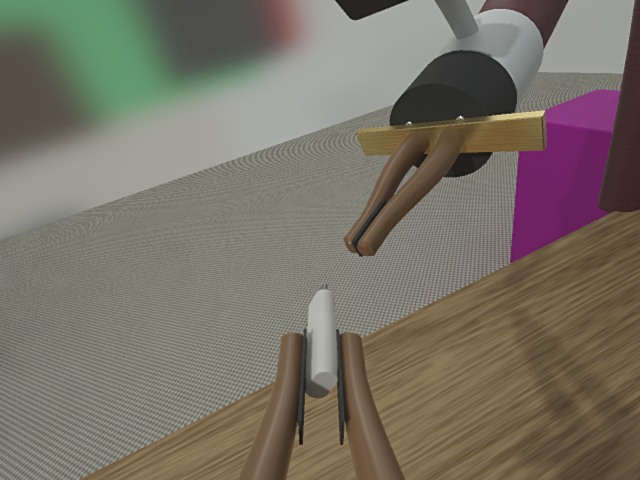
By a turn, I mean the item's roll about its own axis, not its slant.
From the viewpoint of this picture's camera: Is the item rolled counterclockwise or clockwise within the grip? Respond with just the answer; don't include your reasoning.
Clockwise
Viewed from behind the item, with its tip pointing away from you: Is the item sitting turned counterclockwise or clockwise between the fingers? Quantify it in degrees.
Clockwise, 26°
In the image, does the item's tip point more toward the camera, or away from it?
Away
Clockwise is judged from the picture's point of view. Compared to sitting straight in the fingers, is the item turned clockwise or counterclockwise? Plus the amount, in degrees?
Clockwise, 26°
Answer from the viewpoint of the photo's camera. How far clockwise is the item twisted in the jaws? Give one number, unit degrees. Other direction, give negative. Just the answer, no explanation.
26
